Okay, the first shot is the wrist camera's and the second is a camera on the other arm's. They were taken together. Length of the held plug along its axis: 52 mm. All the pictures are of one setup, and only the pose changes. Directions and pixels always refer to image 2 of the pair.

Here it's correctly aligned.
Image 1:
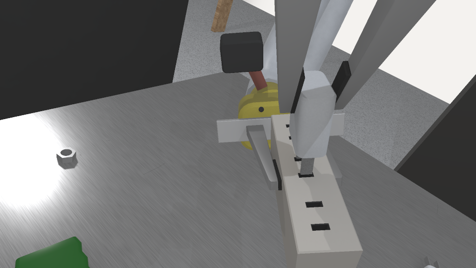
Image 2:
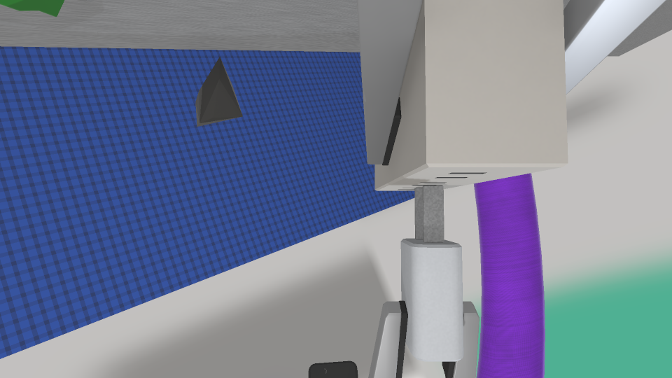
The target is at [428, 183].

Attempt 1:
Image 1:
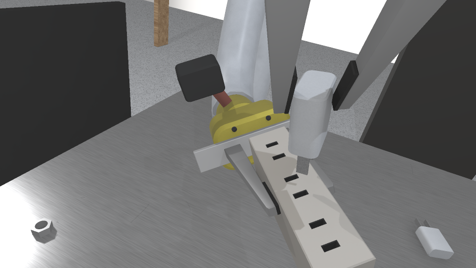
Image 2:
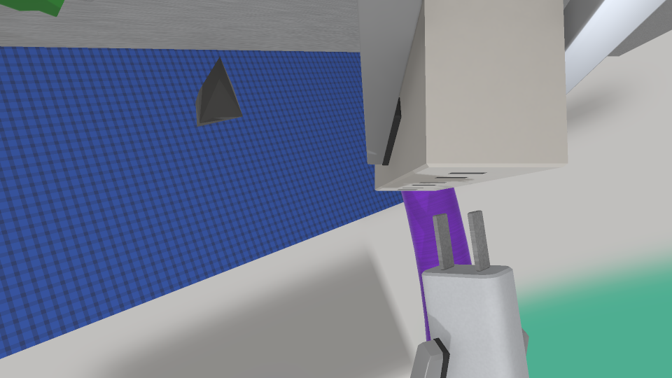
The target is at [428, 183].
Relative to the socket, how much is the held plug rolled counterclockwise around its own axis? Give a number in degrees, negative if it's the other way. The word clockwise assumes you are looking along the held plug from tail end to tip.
-41
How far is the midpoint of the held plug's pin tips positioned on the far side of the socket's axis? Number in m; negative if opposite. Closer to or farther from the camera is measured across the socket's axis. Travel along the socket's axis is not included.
-0.002
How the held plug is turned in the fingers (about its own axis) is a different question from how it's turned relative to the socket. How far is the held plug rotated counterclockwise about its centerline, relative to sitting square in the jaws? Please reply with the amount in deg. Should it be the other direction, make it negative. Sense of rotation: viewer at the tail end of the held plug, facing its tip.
-27
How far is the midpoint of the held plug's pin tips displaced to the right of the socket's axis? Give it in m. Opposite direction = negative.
0.009
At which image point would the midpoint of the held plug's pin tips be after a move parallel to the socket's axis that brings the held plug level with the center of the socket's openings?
[456, 183]
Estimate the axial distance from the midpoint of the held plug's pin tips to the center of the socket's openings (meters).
0.010 m

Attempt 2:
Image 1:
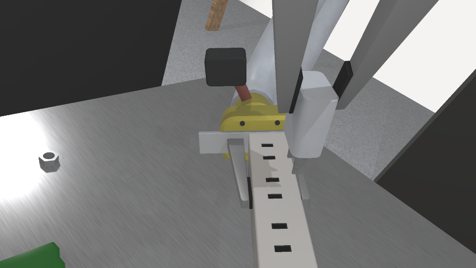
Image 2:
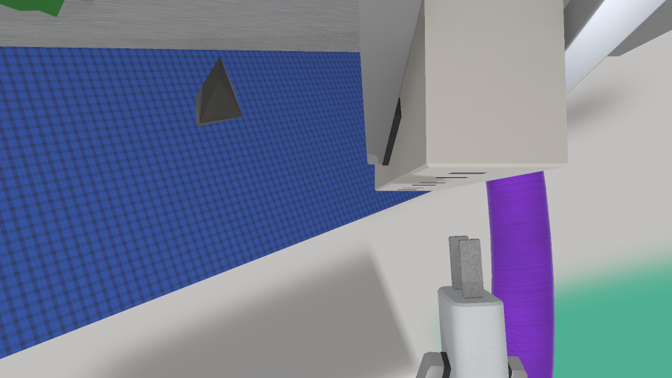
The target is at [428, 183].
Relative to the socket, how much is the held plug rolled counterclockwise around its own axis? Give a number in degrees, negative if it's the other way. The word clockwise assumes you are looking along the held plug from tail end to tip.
3
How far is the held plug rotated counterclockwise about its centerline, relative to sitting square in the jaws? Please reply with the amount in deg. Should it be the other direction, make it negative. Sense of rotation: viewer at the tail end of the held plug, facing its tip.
3
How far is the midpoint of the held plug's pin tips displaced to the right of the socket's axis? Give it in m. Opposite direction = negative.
0.011
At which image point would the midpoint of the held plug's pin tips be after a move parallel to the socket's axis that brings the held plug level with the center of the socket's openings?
[462, 183]
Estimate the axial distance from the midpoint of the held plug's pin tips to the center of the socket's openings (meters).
0.018 m

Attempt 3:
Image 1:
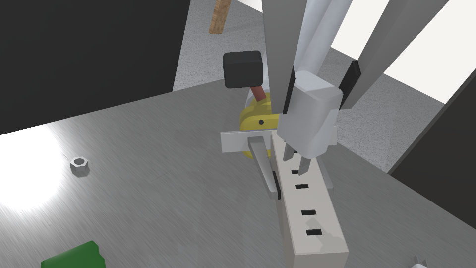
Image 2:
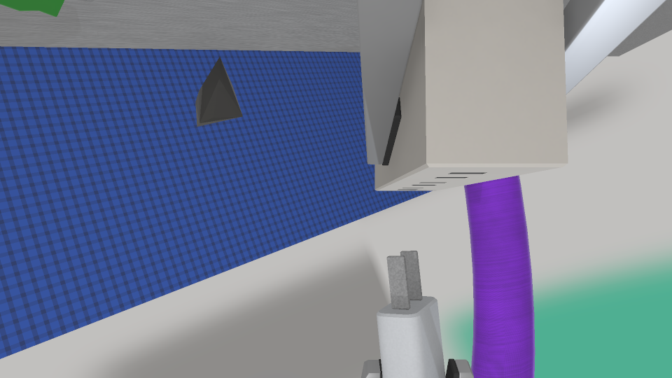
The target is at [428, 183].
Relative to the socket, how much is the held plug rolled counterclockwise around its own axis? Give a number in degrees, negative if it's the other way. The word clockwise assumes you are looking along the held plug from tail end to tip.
31
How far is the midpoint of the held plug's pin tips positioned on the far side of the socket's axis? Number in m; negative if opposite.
0.010
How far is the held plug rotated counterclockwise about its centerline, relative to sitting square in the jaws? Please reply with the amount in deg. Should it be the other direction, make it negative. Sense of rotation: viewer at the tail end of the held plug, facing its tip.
31
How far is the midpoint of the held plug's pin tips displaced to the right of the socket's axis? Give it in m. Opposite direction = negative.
-0.009
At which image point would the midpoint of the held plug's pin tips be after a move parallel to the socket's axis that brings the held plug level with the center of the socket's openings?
[401, 186]
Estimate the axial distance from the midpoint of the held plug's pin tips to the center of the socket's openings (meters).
0.024 m
